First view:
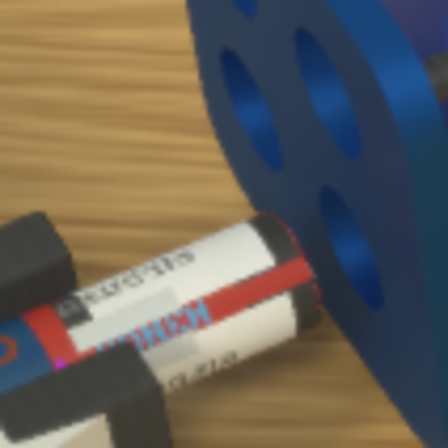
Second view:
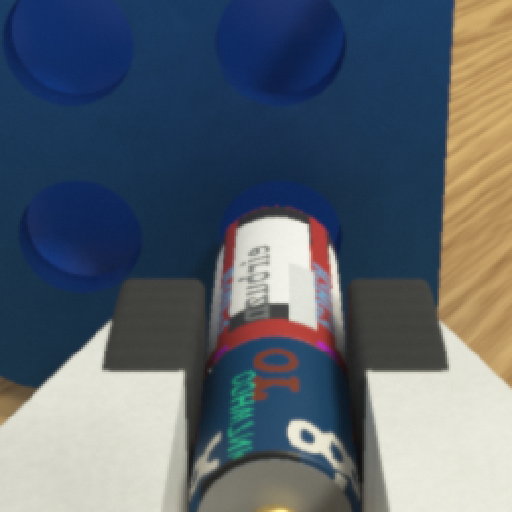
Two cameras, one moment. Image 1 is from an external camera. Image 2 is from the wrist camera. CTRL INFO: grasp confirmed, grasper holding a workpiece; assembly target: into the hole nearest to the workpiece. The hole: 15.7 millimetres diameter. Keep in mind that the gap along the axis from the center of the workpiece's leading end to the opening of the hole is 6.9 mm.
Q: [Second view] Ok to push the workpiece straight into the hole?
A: Yes. It's lined up and straight, so push it straight in.
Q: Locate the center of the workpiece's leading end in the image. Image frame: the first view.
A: (295, 267)
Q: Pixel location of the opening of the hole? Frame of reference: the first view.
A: (351, 248)
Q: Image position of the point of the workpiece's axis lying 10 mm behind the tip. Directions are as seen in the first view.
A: (217, 301)
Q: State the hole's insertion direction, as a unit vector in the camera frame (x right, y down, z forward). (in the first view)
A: [0.84, -0.43, 0.33]
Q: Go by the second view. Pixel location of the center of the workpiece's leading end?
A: (276, 259)
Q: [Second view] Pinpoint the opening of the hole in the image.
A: (280, 238)
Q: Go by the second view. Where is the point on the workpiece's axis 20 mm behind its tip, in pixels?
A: (276, 341)
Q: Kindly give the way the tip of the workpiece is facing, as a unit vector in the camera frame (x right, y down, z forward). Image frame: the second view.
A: [0.00, -0.34, 0.94]
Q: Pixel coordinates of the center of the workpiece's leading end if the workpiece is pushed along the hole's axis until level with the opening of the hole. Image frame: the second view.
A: (276, 235)
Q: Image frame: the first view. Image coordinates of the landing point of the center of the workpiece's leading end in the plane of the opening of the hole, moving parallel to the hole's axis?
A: (349, 243)
